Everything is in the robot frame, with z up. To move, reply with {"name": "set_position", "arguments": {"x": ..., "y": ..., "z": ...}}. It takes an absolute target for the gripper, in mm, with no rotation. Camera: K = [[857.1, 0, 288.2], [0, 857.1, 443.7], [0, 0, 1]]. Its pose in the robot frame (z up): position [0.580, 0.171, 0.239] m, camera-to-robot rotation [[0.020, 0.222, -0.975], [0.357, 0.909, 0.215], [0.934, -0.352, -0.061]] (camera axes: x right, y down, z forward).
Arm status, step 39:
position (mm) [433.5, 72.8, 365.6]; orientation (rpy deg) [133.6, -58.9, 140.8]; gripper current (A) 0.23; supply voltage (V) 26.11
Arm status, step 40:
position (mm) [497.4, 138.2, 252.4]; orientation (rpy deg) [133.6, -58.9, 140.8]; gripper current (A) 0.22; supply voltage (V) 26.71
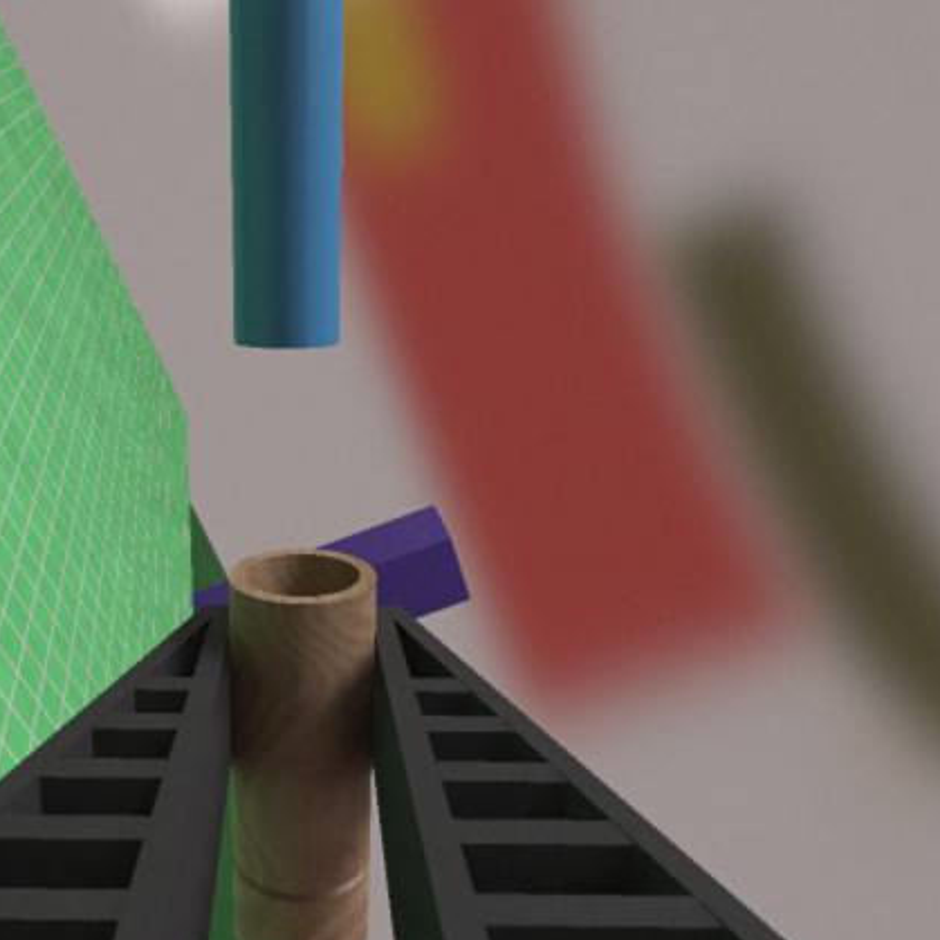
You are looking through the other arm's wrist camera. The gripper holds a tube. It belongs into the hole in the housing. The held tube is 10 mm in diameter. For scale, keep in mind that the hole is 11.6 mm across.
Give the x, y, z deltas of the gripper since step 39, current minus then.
[63.9, 65.4, -113.2]
